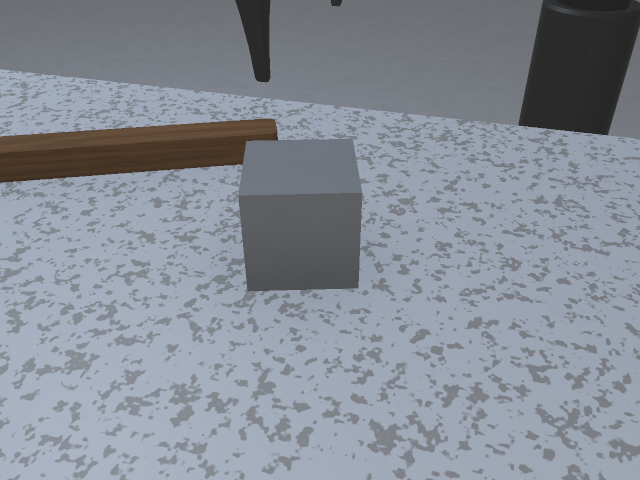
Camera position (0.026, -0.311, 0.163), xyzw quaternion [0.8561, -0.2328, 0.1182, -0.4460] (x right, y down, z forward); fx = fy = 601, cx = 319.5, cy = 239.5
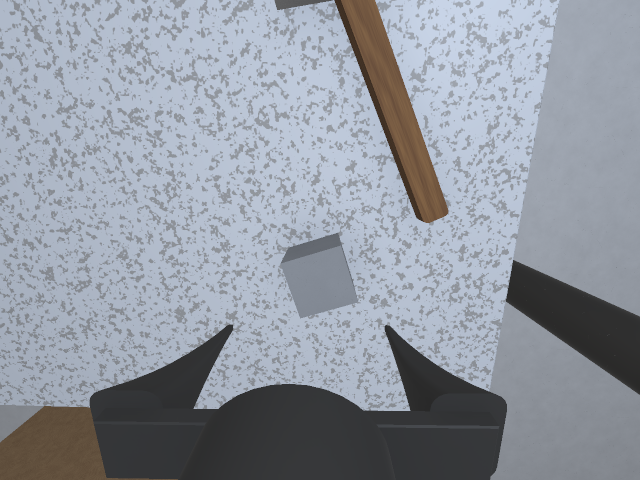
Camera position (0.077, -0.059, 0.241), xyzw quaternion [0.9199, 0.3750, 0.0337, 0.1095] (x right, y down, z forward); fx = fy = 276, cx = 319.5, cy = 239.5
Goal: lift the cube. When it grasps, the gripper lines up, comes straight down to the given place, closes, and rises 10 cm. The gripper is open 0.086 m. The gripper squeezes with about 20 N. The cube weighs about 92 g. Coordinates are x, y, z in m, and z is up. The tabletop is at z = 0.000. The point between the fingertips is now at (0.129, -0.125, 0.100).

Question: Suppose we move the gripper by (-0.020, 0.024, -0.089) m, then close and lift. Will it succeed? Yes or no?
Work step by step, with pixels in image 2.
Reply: Open fingertips: (267, 238) and (367, 238)
Their height above the table: 0.012 m
Way in: clear.
The fingers overlap it by 0.035 m from their tips.
They meet a corner or a slope.
That's too steep for friction to hold.
Answer: No

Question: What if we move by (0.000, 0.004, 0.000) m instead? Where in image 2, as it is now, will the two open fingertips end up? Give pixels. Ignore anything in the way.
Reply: (237, 322) and (389, 323)

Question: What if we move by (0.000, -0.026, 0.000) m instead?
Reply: (204, 355) and (350, 356)

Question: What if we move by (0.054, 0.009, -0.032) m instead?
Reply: (314, 343) and (437, 344)

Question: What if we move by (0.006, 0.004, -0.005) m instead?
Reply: (247, 325) and (394, 326)

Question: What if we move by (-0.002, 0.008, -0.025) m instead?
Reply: (251, 295) and (383, 296)

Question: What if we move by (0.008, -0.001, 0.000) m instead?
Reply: (241, 337) and (391, 337)

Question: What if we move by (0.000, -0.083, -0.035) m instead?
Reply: (176, 373) and (291, 374)

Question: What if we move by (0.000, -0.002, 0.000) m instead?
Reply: (230, 329) and (381, 330)
